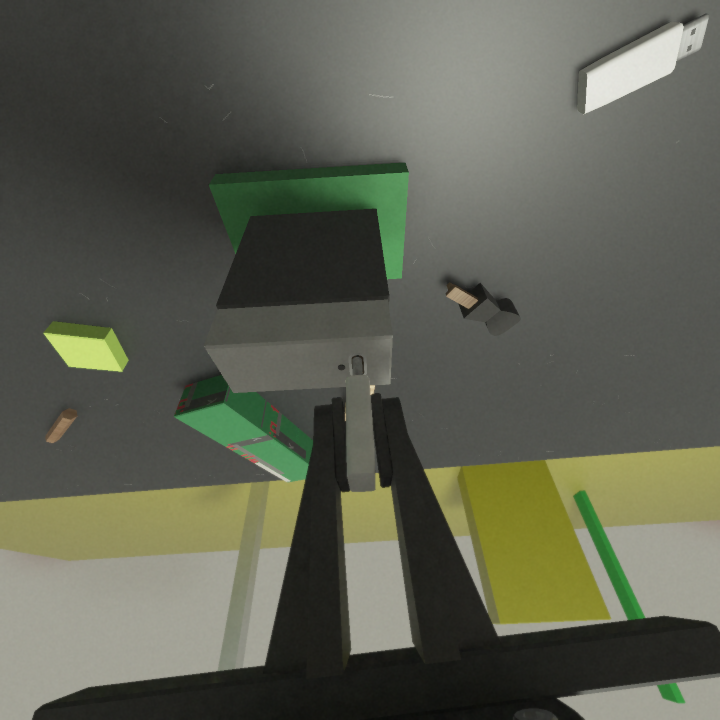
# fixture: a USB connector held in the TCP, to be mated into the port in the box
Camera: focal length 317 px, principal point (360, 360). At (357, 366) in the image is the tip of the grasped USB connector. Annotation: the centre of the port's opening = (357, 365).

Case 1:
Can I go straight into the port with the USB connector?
Yes. It's lined up and straight, so slide it straight in.
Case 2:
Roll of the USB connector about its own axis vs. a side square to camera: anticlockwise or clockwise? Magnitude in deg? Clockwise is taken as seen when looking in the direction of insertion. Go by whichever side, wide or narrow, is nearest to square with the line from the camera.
anticlockwise, 1°
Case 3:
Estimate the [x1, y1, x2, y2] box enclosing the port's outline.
[351, 355, 364, 376]
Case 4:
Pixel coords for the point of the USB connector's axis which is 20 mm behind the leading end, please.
(360, 435)
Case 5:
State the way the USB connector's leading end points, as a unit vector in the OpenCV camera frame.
[-0.04, -0.77, 0.64]
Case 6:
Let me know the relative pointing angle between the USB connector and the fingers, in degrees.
6°
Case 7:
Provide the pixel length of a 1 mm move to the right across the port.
3.8
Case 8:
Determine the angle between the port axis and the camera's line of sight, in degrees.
51°
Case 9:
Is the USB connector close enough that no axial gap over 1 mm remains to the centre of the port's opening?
yes
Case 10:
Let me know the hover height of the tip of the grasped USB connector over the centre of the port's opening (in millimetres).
0.2 mm
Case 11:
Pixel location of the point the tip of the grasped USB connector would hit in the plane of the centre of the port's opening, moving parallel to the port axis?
(357, 365)
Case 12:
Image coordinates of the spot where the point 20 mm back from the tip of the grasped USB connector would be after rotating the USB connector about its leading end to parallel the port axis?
(360, 435)
